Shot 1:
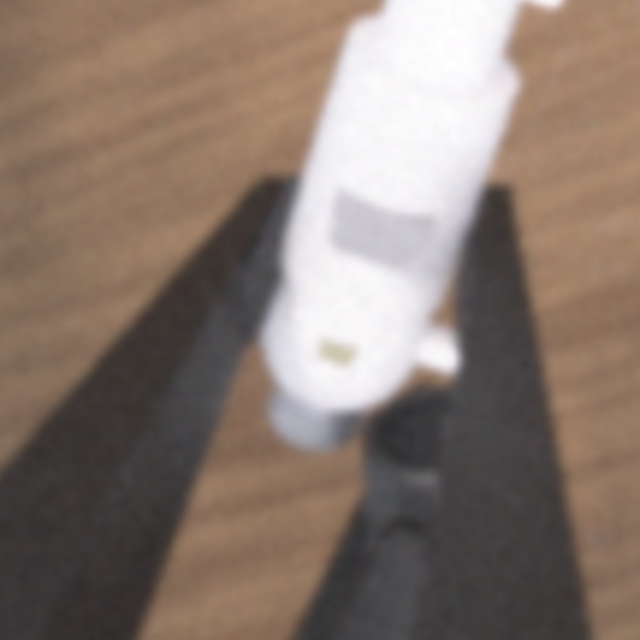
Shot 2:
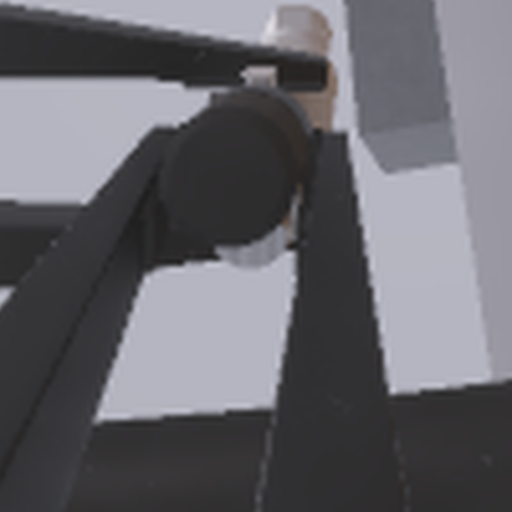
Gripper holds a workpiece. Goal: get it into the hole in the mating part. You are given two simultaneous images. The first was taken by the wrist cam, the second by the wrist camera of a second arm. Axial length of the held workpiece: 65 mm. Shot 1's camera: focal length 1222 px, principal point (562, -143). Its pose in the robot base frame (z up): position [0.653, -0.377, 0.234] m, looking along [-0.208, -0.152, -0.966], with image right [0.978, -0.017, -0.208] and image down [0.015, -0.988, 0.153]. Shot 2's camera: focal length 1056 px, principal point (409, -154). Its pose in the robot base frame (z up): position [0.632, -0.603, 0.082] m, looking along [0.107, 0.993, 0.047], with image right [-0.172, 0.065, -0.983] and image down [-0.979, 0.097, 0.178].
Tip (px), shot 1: (314, 415)
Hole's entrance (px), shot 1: (431, 427)
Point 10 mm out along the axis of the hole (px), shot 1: (426, 348)
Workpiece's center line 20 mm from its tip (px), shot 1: (366, 261)
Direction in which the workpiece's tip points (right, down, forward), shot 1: [-0.32, 0.92, 0.21]
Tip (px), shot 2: (248, 236)
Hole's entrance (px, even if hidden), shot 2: (255, 143)
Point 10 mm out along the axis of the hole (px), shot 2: (265, 131)
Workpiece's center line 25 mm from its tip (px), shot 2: (272, 141)
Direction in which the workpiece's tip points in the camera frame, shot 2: [0.00, 0.25, -0.97]
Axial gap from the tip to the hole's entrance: 2.4 mm
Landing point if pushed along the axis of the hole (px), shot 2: (246, 241)
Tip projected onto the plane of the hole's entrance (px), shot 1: (316, 434)
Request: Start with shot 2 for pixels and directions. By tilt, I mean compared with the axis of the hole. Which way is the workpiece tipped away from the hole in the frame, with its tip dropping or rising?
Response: dropping
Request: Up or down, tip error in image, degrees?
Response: Down 21°
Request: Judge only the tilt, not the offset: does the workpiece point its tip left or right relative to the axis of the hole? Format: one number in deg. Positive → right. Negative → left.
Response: -1
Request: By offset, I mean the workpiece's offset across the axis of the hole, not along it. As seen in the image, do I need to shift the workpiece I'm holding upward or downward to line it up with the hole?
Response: upward
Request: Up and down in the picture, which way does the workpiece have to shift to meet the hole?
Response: Up
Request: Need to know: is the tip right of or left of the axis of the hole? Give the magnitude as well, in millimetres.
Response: 1.1 mm left
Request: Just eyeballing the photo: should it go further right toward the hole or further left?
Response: It should go further right.
